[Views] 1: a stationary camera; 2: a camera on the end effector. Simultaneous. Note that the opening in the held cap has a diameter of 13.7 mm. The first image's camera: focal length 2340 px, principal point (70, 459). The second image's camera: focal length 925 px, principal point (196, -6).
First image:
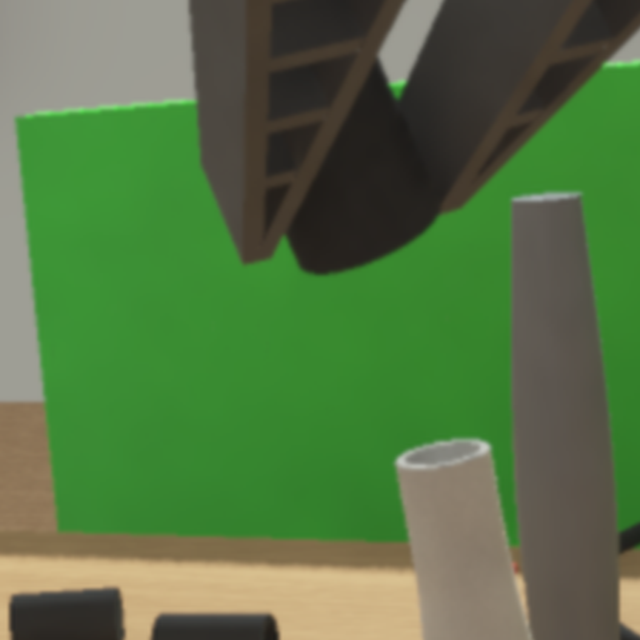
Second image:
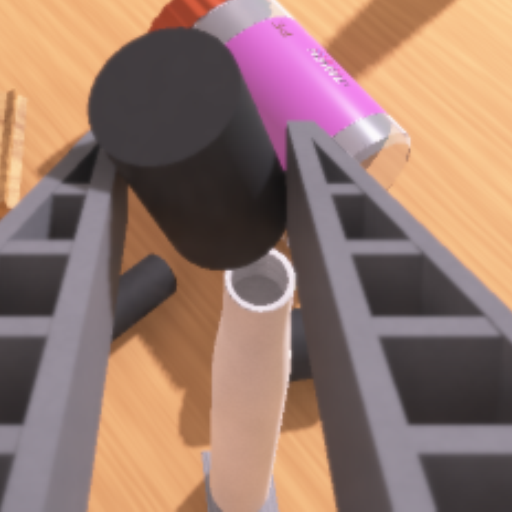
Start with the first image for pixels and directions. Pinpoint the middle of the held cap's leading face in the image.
(370, 237)
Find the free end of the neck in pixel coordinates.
(442, 453)
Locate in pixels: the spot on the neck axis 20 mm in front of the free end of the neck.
(414, 298)
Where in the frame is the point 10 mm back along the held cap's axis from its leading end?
(338, 164)
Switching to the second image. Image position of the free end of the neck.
(259, 278)
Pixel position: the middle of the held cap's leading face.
(227, 207)
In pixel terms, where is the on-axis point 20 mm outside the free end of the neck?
(265, 216)
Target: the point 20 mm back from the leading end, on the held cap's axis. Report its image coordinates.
(188, 137)
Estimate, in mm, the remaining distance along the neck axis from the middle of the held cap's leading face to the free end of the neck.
29.5 mm
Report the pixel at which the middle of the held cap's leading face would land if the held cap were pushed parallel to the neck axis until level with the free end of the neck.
(224, 300)
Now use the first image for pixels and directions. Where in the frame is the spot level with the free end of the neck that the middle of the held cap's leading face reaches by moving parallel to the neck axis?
(413, 471)
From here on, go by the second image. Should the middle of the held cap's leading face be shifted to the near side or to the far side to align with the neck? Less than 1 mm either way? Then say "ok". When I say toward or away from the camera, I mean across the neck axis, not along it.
Far side
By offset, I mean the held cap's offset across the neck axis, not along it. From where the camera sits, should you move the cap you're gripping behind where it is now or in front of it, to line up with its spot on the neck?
Behind
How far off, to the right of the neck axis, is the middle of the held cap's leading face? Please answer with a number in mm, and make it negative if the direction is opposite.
-5.6
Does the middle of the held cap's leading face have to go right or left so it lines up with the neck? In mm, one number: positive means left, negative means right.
-5.6
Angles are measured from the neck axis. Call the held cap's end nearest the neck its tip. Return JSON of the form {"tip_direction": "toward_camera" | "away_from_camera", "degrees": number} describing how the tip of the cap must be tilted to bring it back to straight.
{"tip_direction": "toward_camera", "degrees": 6.0}
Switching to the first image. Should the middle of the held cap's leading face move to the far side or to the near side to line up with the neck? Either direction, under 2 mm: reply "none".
Far side
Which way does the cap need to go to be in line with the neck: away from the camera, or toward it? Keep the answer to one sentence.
It needs to go away from the camera.
